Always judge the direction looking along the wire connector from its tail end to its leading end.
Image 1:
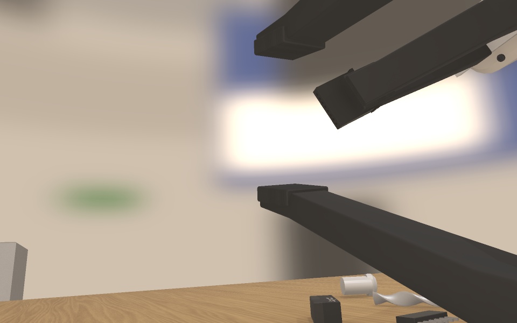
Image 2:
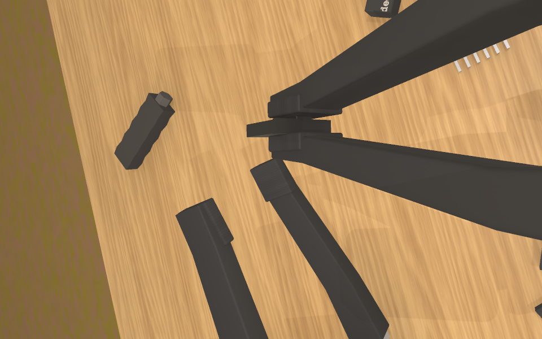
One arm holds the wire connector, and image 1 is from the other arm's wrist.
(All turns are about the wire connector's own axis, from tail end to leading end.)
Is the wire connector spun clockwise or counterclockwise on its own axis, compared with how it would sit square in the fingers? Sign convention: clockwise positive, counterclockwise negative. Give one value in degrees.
0

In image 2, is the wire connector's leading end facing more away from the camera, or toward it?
away
